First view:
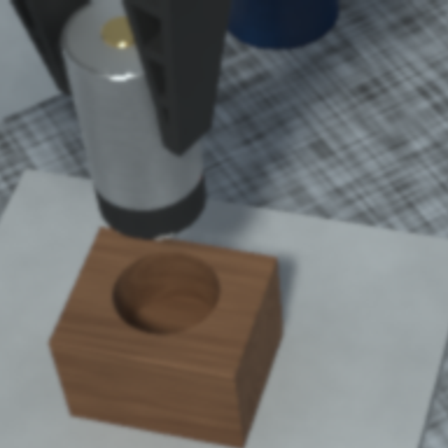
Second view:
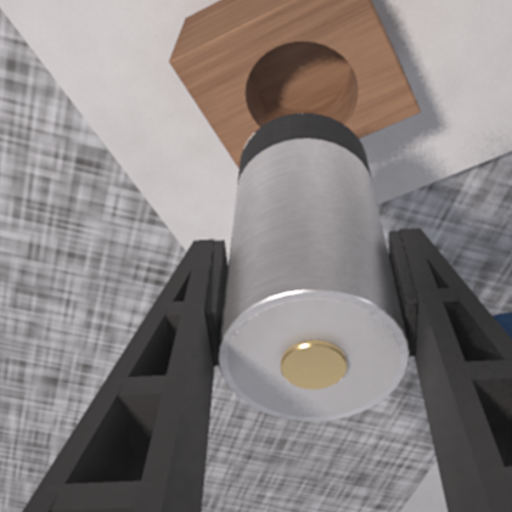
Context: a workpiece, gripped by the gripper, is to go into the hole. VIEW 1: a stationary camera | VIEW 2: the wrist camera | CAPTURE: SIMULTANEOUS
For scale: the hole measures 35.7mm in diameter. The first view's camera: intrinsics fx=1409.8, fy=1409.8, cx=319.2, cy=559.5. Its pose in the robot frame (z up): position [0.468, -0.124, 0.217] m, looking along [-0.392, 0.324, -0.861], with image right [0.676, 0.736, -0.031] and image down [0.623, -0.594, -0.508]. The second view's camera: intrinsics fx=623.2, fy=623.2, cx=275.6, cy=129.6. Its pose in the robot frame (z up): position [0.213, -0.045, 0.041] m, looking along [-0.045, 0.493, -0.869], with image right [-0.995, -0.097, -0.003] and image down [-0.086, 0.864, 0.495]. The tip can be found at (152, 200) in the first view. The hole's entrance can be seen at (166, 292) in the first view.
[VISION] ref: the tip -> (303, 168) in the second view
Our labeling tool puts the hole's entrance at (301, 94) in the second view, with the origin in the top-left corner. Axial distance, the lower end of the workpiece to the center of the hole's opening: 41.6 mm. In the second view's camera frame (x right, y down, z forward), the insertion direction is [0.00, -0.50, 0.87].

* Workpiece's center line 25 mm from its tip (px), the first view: (141, 137)
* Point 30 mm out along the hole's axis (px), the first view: (154, 227)
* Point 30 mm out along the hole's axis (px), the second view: (305, 143)
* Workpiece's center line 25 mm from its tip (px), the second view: (306, 230)
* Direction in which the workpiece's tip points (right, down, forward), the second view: [0.01, -0.49, 0.87]
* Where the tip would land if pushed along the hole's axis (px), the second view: (298, 96)
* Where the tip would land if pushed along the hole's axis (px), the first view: (169, 292)

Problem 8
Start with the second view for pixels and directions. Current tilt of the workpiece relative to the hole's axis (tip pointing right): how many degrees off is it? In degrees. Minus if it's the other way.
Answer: 0
